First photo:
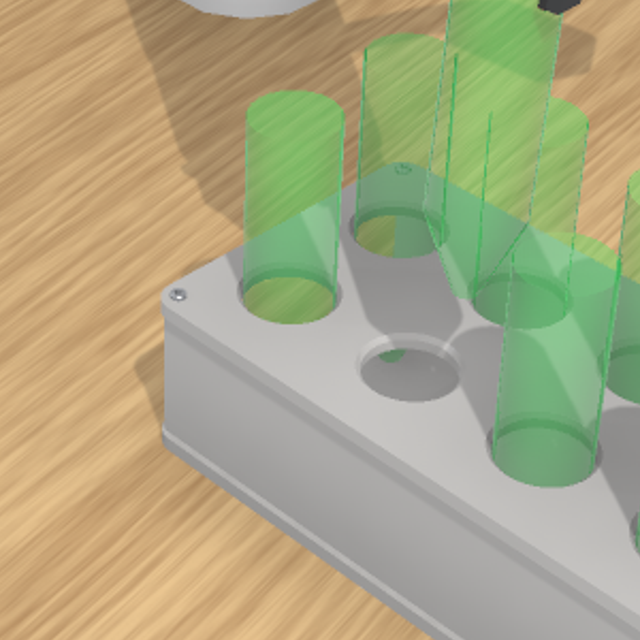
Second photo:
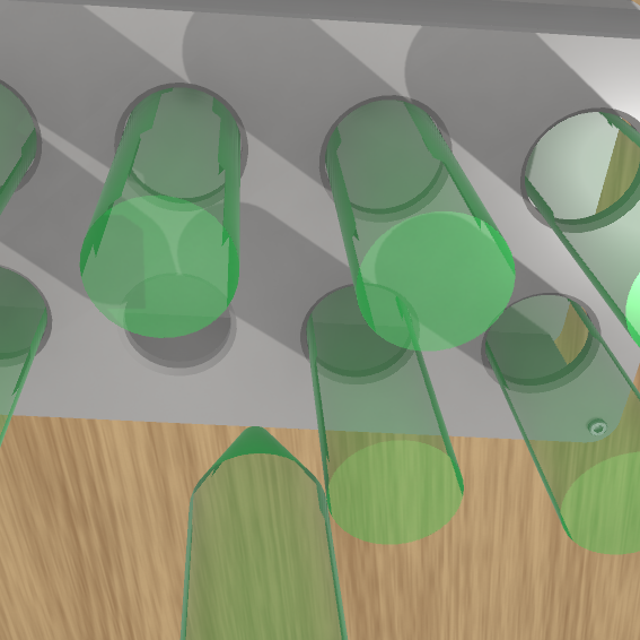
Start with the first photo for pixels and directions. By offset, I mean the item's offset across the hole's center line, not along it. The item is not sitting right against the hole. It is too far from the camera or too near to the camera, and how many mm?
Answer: Too near to the camera, by 14.9 mm.
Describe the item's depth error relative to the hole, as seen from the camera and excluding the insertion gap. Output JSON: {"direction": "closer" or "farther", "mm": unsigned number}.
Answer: {"direction": "closer", "mm": 14.9}
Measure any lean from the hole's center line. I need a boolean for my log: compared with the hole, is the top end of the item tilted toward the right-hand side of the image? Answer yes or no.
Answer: yes
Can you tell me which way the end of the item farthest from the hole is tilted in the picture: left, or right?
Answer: Right
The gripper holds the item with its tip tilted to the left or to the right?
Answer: The tip is tilted to the left.
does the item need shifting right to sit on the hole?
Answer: no
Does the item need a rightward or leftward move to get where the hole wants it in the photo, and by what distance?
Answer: Leftward, 11.9 mm
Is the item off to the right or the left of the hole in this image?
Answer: The right
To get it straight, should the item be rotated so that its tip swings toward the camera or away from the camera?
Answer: Away from the camera
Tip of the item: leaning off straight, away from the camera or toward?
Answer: Toward
